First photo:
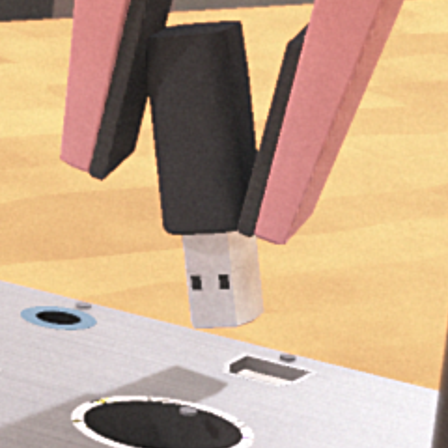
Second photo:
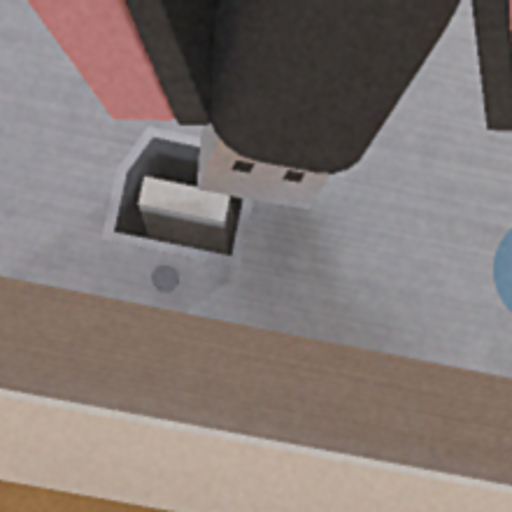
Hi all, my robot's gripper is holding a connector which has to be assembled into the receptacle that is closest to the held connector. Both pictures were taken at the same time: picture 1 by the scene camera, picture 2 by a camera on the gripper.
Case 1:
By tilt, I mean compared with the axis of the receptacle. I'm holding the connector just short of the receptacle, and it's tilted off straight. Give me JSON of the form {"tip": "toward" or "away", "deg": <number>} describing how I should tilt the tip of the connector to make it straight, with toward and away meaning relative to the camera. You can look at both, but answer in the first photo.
{"tip": "away", "deg": 4.6}
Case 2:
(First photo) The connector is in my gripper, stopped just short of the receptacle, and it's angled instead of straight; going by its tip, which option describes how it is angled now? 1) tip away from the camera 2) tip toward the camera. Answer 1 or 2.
2
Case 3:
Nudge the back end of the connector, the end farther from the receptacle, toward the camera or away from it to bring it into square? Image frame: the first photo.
Toward the camera
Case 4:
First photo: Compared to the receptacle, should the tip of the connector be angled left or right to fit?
Left.
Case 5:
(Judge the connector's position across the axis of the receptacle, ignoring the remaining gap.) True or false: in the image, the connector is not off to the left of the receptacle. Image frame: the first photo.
False
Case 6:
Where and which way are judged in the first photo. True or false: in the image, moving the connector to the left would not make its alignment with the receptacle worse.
False
